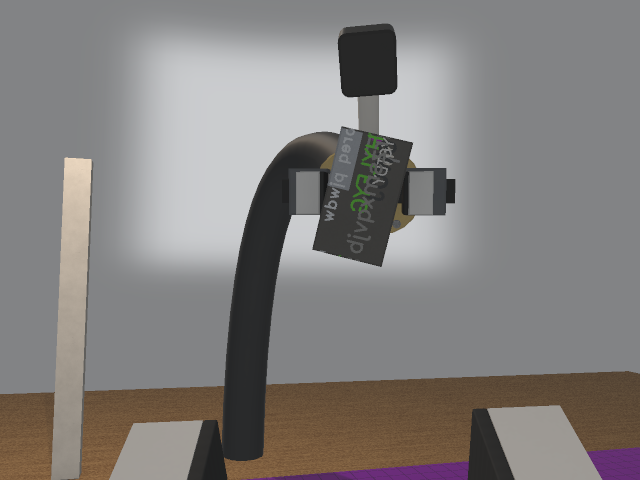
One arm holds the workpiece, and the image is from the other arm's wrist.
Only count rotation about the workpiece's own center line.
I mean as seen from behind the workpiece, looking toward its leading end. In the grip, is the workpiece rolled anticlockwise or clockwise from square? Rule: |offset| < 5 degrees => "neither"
anticlockwise

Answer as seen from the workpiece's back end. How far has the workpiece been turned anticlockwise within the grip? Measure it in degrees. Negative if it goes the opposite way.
13.5
